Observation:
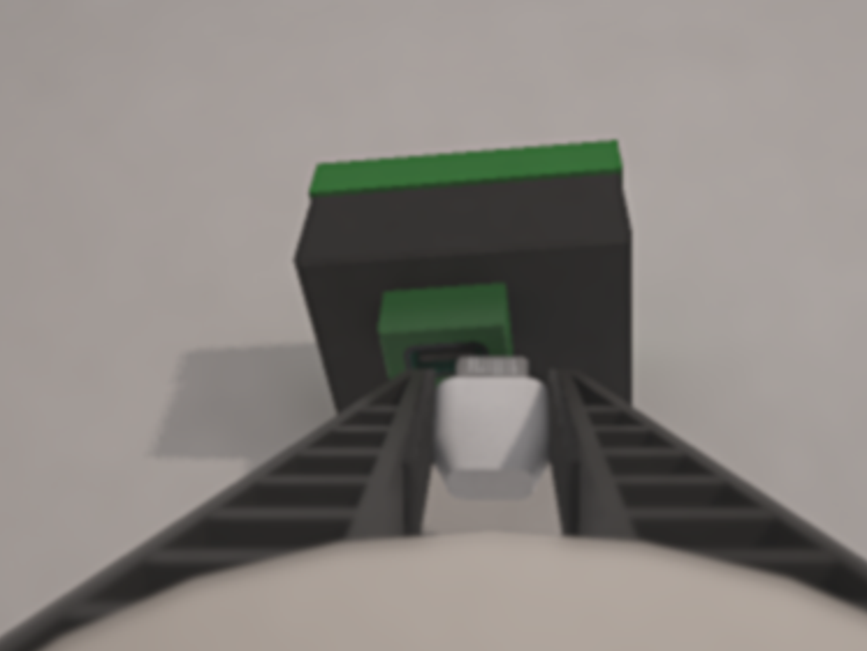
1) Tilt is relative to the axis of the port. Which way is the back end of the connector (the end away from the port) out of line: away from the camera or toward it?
Away from the camera
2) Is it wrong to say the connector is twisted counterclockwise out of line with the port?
Yes
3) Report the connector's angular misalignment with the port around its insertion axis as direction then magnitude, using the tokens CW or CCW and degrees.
CW 5.3
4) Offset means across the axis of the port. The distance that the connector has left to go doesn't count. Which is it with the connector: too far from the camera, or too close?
Too close to the camera, 1 mm.
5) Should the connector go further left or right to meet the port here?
left
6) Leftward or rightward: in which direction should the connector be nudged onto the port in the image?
Leftward
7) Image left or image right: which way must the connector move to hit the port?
Image left
